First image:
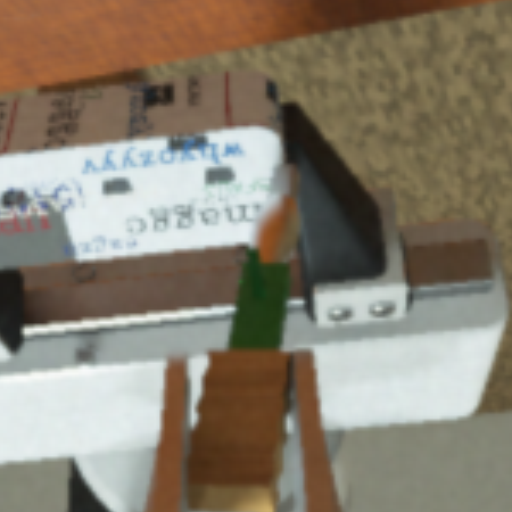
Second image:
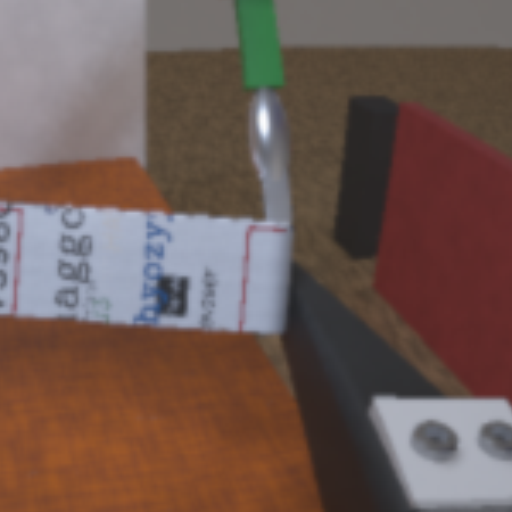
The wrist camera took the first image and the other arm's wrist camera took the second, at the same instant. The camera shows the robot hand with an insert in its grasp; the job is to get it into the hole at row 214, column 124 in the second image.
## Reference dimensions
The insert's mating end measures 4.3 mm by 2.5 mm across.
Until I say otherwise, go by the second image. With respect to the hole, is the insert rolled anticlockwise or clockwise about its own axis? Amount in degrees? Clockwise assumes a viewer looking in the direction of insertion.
Hard to tell from this view: somewhere between 17 degrees clockwise and 17 degrees anticlockwise. I'd look again from closer, or from another side.

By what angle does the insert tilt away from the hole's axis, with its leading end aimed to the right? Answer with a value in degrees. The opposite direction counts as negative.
9

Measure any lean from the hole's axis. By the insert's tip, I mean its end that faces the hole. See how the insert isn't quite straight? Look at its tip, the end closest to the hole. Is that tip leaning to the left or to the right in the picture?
Right

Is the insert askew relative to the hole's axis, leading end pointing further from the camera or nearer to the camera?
Further

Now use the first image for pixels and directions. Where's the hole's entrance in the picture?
(116, 186)

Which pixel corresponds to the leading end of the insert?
(285, 171)

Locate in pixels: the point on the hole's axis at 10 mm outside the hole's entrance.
(112, 228)

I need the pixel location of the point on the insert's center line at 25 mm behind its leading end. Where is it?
(265, 286)

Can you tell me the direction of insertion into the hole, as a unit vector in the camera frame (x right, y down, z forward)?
[-0.02, -0.64, 0.77]

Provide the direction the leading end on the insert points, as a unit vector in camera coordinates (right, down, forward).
[0.14, -0.65, 0.74]

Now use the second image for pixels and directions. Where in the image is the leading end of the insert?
(278, 223)

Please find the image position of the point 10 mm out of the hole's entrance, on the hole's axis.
(129, 152)

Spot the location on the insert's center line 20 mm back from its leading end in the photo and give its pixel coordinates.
(266, 101)

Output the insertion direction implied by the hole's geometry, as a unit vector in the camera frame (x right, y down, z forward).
[-0.07, 1.00, 0.00]

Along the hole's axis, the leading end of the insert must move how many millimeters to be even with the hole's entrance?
0.5 mm

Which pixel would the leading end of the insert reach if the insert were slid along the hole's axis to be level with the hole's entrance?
(278, 226)

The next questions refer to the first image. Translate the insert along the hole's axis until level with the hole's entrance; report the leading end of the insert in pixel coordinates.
(284, 169)
